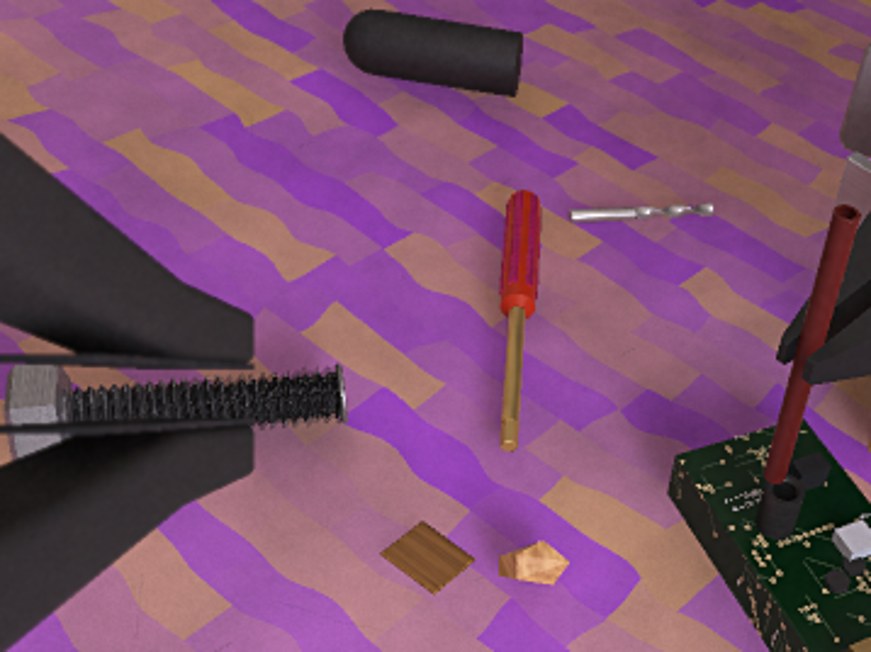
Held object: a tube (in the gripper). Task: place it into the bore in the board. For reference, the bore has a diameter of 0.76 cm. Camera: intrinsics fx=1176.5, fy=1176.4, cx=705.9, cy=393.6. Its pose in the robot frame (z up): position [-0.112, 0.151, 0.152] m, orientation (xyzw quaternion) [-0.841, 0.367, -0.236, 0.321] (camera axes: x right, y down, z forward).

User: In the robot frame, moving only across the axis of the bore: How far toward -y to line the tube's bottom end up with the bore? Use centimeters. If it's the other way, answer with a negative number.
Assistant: 0.49
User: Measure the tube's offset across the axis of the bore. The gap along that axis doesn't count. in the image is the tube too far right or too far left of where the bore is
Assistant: too far left
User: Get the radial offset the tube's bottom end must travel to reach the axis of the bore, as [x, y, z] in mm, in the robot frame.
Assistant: [-0.5, -4.9, 0.0]
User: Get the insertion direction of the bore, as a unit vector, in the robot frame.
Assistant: [0.00, 0.00, -1.00]
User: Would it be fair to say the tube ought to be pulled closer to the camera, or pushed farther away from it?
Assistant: pulled
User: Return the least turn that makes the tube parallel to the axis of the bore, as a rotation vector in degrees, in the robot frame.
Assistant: [0, 2, 0]
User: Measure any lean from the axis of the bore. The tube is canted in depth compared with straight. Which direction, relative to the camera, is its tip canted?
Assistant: Away from the camera
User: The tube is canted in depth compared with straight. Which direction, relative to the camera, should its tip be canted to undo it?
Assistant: Toward the camera
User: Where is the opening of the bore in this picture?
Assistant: x=785, y=489
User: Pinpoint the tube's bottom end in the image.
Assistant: x=774, y=475
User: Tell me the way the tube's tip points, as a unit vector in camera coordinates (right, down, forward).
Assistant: [-0.14, 0.69, 0.71]
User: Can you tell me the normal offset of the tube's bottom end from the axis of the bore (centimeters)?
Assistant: 0.49 cm
